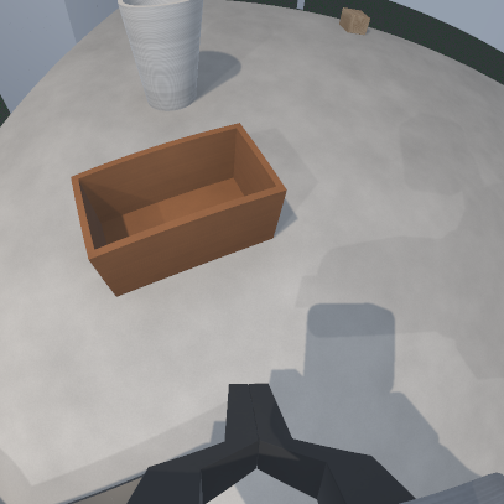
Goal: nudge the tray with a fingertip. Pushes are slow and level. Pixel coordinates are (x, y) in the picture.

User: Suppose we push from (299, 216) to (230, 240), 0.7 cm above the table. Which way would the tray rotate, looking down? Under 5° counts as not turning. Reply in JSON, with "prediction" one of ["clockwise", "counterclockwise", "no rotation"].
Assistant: {"prediction": "clockwise"}

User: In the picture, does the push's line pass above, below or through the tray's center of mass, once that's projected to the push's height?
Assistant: Below it

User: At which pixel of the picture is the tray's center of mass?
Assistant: (177, 211)

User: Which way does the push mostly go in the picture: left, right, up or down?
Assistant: left
